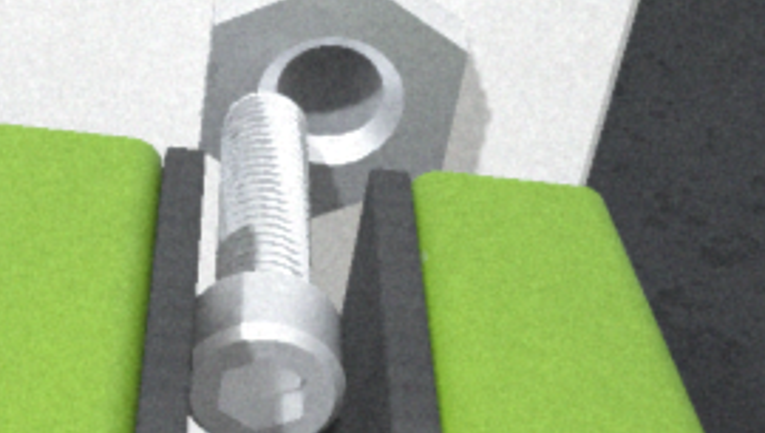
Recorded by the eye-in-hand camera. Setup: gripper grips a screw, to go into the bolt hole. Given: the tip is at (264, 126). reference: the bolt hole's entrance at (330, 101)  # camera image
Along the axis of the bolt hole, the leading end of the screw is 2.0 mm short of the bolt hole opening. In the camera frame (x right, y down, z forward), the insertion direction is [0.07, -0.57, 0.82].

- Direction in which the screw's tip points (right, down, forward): [0.07, -0.57, 0.82]
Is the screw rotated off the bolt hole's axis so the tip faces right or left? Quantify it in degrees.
0°
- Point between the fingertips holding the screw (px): (264, 302)
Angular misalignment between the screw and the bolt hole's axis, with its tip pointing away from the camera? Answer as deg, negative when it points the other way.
0
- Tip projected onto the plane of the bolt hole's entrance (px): (265, 108)
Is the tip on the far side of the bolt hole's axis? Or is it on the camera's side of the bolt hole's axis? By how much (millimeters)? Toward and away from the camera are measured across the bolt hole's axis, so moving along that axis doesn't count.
Far side, 0.4 mm
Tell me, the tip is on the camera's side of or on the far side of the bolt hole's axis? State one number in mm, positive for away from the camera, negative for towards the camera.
0.4
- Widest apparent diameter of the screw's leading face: 84 px
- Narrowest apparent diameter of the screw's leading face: 70 px
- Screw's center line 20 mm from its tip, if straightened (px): (262, 345)
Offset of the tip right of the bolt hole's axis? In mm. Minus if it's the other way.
-3.8
